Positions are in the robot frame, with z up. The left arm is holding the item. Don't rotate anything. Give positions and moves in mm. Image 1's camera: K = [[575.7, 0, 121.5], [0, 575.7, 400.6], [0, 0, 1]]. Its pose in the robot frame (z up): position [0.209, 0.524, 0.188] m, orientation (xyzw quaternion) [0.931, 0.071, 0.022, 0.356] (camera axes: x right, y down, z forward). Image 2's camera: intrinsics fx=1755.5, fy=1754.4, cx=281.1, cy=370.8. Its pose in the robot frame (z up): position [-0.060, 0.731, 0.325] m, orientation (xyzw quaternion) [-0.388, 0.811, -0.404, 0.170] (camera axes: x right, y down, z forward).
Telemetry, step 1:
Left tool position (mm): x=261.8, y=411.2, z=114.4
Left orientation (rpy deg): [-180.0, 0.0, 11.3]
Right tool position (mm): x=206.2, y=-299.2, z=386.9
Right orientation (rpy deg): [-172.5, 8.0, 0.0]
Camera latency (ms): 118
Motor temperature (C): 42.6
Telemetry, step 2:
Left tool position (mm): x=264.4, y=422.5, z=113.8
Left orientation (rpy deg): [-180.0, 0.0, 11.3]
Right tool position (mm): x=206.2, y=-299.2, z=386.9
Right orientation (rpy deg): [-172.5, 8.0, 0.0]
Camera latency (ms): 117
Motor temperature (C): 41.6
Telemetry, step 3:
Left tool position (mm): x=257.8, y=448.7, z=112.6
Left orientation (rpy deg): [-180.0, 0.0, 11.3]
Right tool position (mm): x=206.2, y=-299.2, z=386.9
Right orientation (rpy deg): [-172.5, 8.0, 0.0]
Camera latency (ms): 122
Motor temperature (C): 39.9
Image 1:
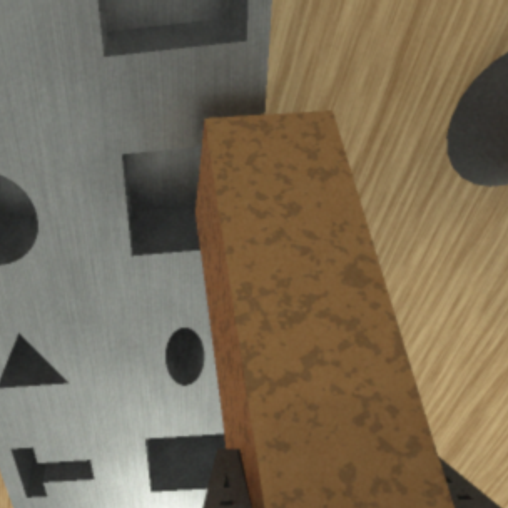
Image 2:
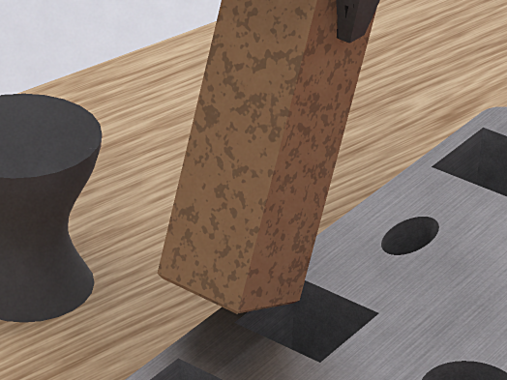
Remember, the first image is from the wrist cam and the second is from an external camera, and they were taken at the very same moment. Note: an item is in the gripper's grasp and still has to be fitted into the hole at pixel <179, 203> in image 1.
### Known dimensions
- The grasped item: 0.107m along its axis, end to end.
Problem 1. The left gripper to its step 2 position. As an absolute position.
x=264.4, y=422.5, z=113.8
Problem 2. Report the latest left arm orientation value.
[-180.0, 0.0, 11.3]
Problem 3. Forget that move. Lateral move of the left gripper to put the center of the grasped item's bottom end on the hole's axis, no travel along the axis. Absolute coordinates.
x=242.0, y=432.7, z=112.6
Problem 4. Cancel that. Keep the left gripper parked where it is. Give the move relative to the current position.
x=0.0, y=0.0, z=0.0
